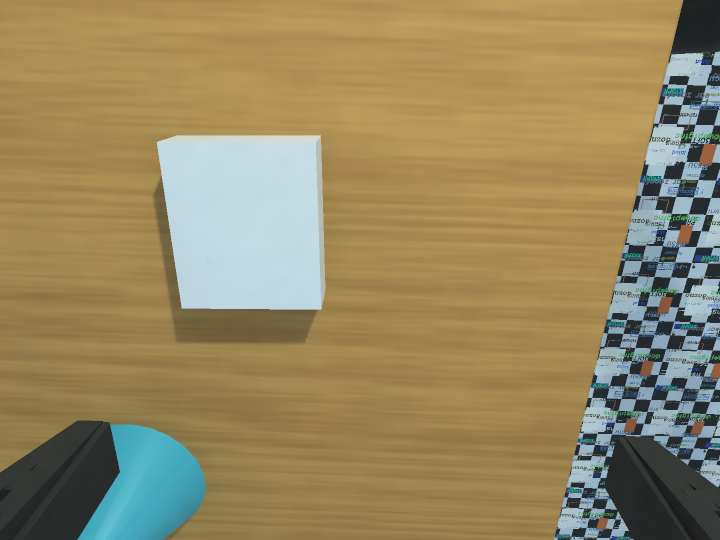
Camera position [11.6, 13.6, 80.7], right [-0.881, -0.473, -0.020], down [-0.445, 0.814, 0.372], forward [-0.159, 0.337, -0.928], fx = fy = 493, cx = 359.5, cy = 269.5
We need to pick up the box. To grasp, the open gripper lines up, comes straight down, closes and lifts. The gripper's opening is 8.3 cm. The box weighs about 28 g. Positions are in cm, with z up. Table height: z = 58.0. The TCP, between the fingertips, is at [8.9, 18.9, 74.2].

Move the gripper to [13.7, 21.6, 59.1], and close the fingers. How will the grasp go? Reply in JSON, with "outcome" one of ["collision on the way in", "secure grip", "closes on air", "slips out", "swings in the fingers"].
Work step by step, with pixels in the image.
Open fingertips: [156, 214] and [337, 218]
Their height above the table: 1.1 cm
Way in: clear.
The fingers overlap it by 1.2 cm from their tips.
Width at the pads: 6.4 cm
Once gripped, the pads press on it head-on.
Weight: about 28 g
Center of mass: [250, 223], 0.3 cm horizontally from the middle of where it's gripped
The pads can hold that.
Answer: {"outcome": "secure grip"}

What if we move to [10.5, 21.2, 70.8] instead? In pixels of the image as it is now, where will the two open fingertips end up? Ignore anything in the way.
[92, 388] and [433, 397]
